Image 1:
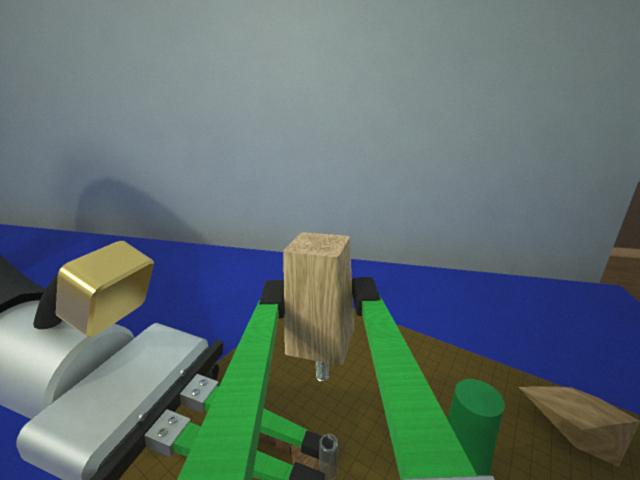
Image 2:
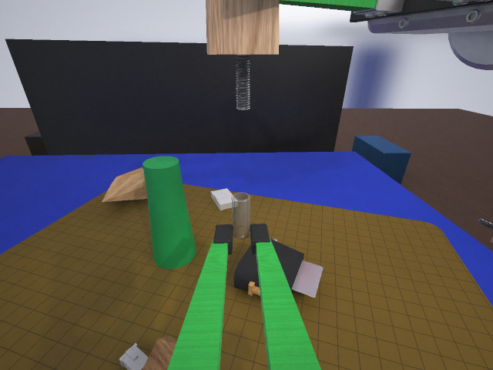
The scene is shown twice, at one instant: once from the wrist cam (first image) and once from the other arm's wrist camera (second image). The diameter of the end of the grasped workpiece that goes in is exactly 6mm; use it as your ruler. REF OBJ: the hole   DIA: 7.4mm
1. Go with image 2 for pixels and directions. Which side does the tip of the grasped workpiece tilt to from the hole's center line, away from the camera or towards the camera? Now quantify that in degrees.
1 deg away

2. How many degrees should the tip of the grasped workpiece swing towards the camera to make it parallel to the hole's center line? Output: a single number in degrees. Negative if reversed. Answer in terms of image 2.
1

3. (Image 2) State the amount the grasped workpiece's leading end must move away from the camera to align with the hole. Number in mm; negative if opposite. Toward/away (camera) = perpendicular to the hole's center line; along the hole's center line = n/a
3
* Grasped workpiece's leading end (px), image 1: (322, 376)
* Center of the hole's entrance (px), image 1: (329, 442)
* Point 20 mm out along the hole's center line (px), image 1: (329, 414)
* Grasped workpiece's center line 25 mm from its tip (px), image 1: (320, 332)
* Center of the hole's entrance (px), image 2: (240, 196)
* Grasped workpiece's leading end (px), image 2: (243, 108)
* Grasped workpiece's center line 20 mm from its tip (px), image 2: (242, 56)
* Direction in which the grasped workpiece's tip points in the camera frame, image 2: [0.00, 0.88, 0.48]
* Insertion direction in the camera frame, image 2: [0.00, 0.89, 0.46]
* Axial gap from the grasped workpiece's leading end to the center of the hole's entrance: 45 mm
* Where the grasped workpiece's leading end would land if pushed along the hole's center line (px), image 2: (244, 199)
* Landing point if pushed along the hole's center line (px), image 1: (322, 443)

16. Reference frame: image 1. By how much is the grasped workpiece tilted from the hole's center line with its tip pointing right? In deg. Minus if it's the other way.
1

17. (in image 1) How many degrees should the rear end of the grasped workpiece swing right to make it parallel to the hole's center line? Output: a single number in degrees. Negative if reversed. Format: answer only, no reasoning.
1
